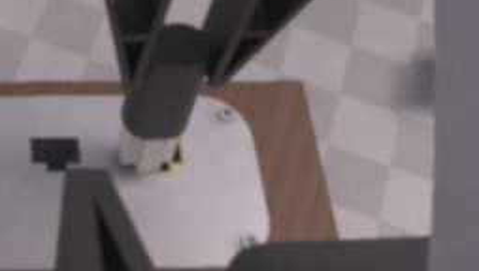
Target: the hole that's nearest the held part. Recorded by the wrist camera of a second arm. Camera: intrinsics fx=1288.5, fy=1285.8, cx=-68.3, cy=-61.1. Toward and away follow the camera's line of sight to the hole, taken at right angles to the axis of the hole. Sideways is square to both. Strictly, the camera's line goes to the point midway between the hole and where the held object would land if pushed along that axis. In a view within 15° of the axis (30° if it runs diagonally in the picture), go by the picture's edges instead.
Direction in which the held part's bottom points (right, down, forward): [-0.02, 0.63, 0.78]
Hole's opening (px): [155, 149]
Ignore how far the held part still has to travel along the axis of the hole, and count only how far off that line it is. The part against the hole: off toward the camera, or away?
toward the camera
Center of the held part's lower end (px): [144, 150]
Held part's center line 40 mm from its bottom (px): [172, 57]
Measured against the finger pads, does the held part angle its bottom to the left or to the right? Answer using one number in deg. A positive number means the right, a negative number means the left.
+1.3
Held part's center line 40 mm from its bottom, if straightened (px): [178, 64]
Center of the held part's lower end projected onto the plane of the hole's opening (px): [142, 154]
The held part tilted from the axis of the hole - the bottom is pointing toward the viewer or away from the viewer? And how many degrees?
Toward, 1.6°
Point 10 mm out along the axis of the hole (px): [163, 129]
